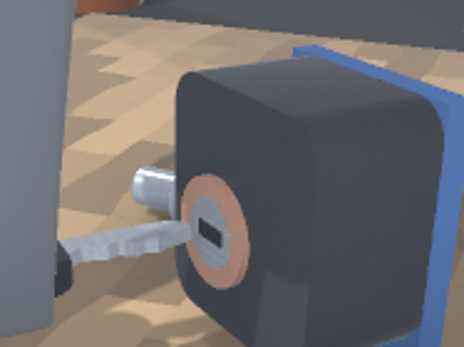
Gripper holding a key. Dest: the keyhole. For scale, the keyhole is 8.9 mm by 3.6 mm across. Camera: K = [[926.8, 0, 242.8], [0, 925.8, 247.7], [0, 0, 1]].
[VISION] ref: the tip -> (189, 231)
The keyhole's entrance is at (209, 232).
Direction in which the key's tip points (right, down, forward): [0.90, -0.18, 0.38]
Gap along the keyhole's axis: 2 mm

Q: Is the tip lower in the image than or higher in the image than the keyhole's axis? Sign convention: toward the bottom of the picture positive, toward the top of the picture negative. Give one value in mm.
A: -1

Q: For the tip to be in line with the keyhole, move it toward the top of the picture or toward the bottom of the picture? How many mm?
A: Down, 1 mm

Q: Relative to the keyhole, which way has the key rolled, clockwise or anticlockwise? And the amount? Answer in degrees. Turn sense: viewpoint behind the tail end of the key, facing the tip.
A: Hard to tell from this view: probably between 12° clockwise and 16° anticlockwise. I'd look again from closer, or from another side.

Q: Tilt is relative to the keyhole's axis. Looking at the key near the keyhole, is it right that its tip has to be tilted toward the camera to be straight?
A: No

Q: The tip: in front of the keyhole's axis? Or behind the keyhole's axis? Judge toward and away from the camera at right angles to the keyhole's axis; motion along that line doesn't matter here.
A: Behind
